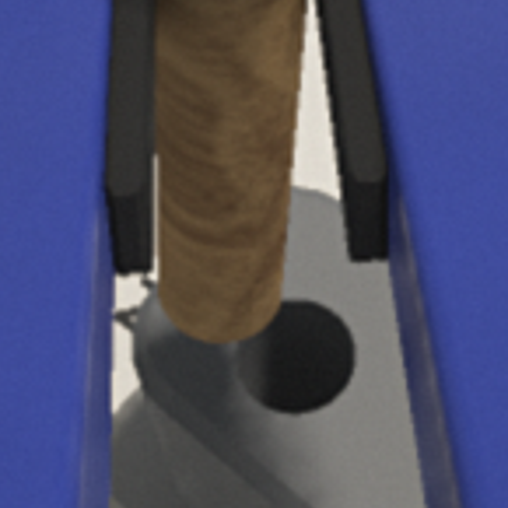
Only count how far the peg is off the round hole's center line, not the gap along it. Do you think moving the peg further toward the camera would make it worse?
No

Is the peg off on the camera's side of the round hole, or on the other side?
the other side

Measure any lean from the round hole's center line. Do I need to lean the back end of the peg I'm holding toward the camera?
Yes.

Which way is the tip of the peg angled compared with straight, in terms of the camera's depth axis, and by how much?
Toward the camera, 3°

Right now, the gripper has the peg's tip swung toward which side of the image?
Left

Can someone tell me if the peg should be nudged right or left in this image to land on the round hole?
It should be nudged right.

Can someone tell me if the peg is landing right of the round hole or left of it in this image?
It's landing left of it.

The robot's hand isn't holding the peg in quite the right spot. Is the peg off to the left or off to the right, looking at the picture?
It's off to the left.
